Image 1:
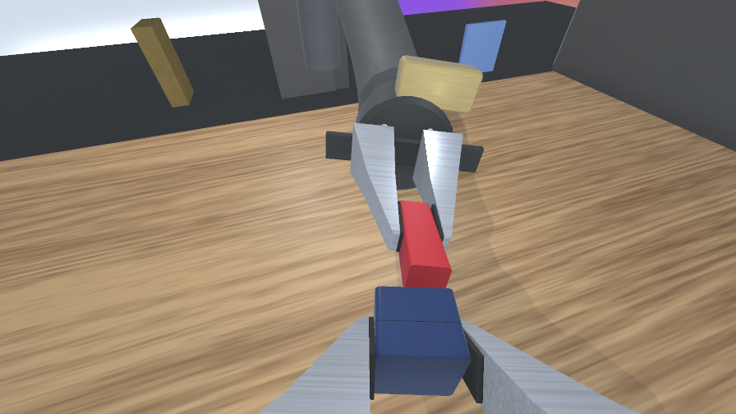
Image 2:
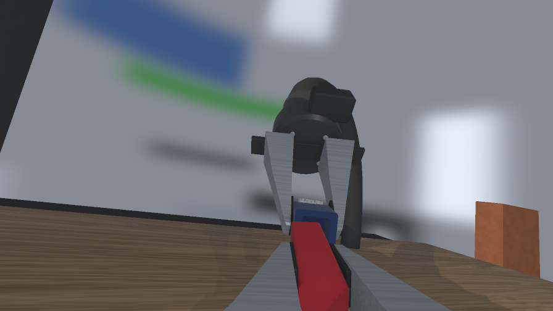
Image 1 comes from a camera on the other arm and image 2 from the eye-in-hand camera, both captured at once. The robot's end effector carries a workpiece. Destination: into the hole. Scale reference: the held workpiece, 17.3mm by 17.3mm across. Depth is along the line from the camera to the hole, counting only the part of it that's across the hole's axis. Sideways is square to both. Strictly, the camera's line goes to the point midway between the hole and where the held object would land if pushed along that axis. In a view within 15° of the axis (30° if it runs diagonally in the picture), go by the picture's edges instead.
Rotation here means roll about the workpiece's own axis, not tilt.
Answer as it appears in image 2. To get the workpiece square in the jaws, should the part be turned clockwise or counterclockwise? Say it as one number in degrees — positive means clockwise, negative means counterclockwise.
1
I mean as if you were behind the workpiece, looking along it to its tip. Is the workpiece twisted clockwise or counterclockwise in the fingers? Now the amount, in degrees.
Counterclockwise, 1°
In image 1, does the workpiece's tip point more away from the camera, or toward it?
Toward
